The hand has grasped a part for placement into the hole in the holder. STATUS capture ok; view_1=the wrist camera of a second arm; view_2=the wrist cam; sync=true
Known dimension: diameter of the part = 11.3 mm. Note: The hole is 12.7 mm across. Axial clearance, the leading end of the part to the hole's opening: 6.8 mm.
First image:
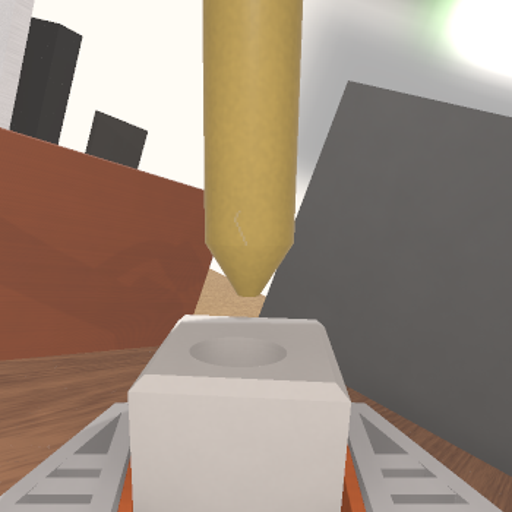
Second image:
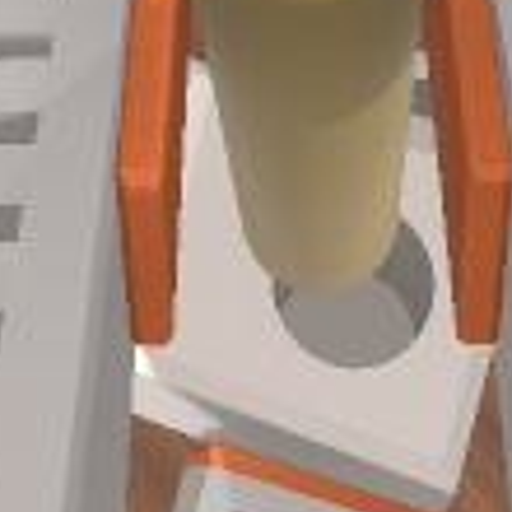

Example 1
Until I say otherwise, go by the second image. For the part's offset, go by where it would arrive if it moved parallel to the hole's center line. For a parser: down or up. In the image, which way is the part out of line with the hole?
up
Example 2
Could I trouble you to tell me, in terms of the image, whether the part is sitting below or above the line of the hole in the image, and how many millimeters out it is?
Above, 2.0 mm
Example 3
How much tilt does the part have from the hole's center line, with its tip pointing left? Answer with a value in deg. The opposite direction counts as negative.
-1
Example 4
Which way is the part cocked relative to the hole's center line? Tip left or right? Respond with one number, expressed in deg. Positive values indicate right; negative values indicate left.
1
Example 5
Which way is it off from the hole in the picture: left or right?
Left
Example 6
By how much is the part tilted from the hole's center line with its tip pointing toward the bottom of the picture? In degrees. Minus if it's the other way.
0
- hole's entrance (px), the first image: (238, 350)
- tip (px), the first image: (248, 295)
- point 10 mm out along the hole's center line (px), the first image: (239, 273)
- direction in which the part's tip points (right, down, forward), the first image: [-0.01, 0.96, 0.28]
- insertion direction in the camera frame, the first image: [-0.02, 0.95, 0.30]
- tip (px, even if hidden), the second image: (321, 233)
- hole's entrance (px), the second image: (353, 281)
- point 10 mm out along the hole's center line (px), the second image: (357, 250)
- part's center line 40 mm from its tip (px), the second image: (311, 56)
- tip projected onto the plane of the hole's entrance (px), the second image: (319, 255)
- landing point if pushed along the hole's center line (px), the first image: (247, 344)
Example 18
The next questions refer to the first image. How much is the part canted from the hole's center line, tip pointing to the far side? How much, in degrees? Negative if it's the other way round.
-1
